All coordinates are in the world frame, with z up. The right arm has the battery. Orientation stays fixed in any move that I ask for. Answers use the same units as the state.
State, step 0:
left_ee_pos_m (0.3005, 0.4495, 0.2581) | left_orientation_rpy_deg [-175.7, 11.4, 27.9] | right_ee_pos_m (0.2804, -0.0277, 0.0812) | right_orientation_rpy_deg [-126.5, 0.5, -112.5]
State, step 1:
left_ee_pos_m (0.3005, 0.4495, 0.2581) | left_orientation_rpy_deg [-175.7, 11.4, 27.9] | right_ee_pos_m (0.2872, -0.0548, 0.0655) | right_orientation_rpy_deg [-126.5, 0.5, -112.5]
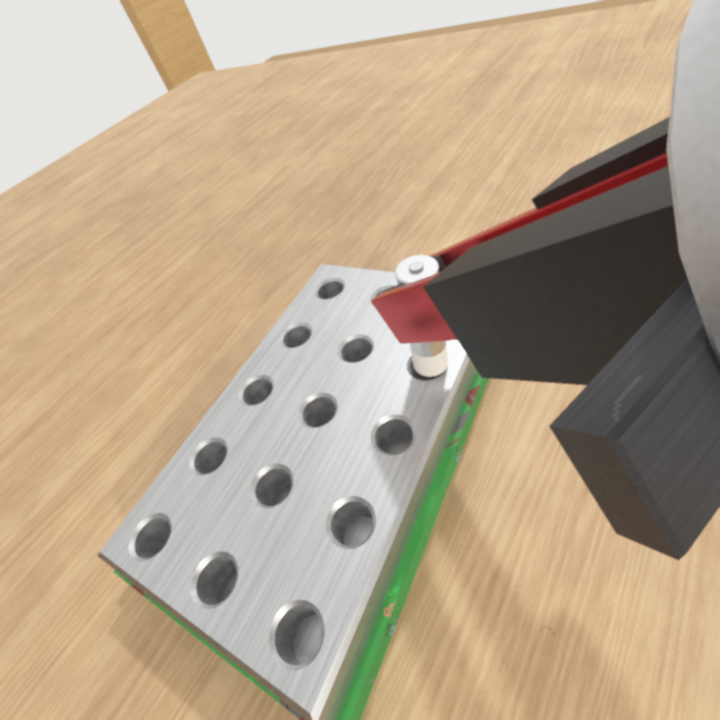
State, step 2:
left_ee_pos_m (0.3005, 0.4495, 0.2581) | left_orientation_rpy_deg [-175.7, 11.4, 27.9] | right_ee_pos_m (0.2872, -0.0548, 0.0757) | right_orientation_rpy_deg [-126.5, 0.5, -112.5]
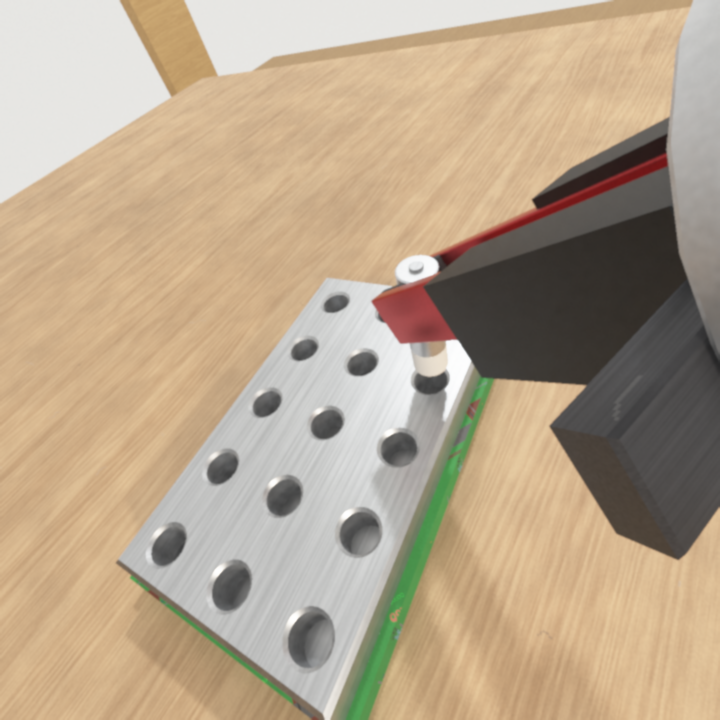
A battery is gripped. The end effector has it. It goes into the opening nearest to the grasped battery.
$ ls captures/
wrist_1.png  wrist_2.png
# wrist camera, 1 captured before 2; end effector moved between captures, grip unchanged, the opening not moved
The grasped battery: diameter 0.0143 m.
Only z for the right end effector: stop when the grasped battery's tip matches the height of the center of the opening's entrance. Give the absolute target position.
(0.2872, -0.0548, 0.0640)

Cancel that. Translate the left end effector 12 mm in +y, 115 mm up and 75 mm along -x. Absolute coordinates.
(0.2255, 0.4615, 0.3731)

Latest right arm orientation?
[-126.5, 0.5, -112.5]
